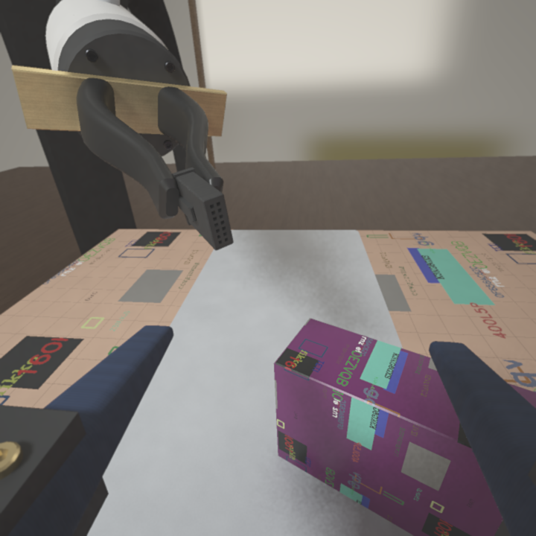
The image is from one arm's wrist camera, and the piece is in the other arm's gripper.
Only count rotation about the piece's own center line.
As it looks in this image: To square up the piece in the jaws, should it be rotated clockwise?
Yes
